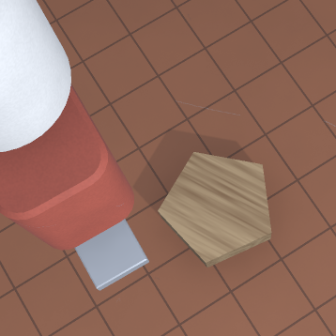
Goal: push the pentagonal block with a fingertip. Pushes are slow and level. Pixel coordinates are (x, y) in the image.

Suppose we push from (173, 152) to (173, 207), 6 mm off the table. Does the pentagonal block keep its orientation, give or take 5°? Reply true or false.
false
